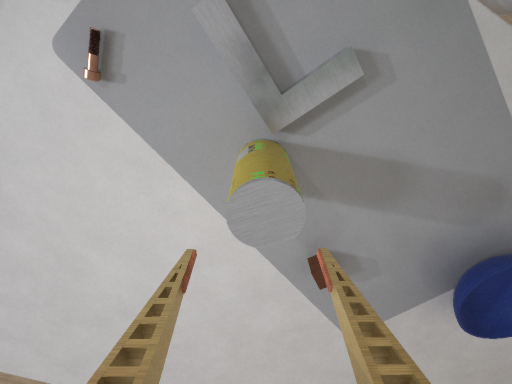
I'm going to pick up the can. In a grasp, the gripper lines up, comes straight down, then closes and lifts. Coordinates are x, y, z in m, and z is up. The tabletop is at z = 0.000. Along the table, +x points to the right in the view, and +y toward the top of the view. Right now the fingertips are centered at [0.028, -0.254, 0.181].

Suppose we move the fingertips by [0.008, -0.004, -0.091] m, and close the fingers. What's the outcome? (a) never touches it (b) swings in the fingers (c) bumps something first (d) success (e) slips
d
